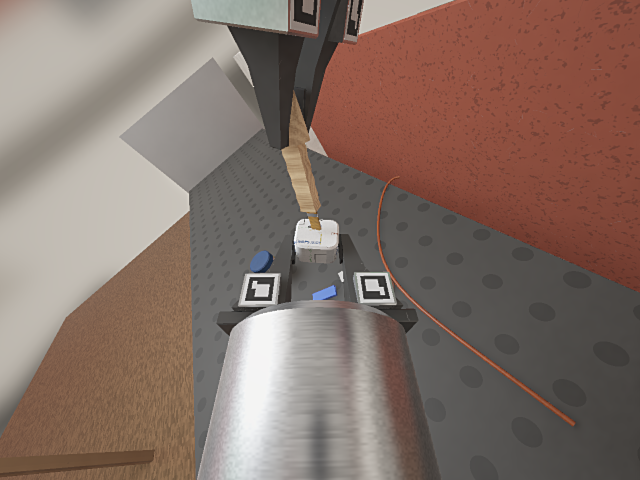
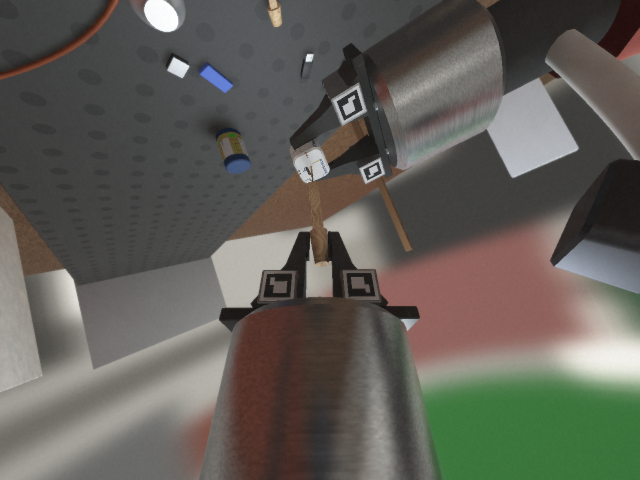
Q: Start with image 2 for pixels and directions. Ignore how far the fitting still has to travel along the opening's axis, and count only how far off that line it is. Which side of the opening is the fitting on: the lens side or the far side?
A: the lens side
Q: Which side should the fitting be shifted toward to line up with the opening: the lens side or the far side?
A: the far side
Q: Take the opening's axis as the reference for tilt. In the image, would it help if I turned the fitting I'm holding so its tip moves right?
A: No
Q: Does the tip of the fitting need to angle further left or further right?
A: Further left
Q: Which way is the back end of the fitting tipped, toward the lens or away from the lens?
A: Away from the lens
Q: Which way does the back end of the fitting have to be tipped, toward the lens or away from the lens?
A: Toward the lens
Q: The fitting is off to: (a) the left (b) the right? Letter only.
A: b
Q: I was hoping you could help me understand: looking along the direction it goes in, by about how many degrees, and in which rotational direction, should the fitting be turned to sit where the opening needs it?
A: 19° counterclockwise
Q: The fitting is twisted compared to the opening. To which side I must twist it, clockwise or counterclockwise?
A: Counterclockwise
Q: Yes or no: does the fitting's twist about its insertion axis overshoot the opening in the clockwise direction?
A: Yes
